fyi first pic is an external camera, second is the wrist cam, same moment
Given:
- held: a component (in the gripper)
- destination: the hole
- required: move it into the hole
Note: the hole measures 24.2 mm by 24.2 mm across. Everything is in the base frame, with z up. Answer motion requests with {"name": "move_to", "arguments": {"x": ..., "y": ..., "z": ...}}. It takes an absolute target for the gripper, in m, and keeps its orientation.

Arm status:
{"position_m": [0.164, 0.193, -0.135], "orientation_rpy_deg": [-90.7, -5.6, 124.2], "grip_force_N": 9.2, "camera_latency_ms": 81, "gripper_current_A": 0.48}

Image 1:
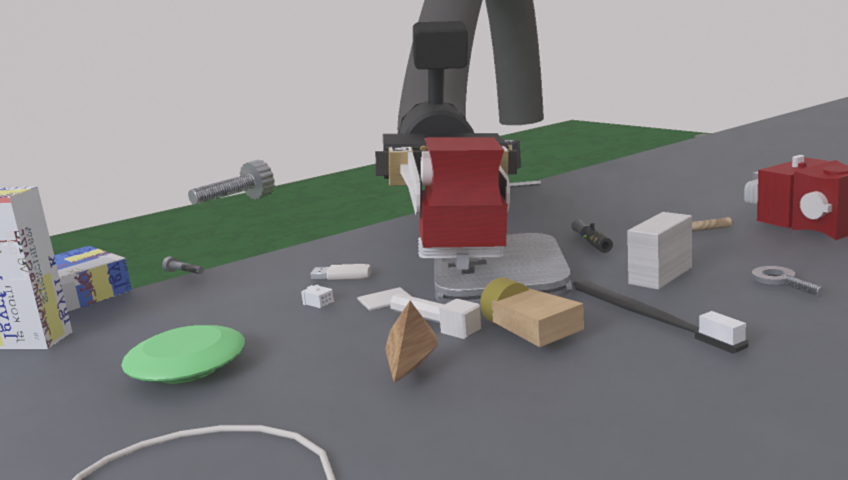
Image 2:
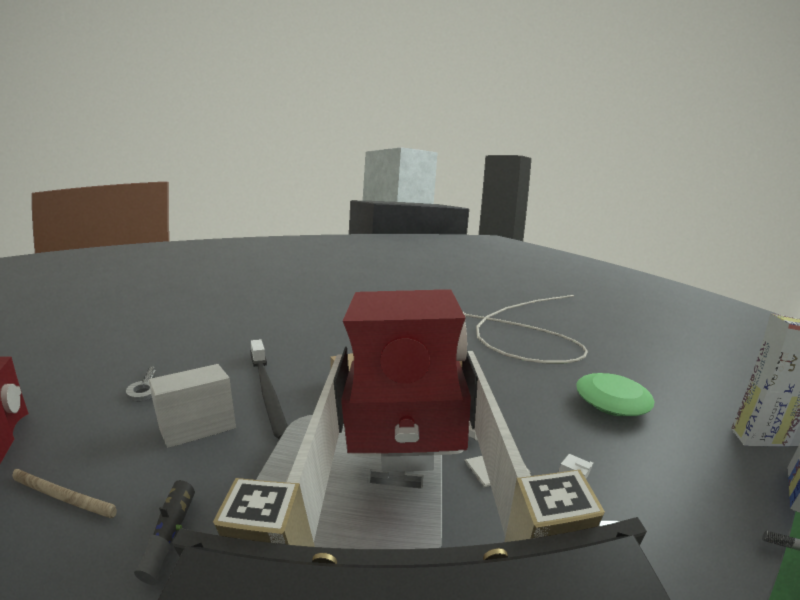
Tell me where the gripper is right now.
[0.164, 0.193, -0.135]
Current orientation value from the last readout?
[-90.7, -5.6, 124.2]
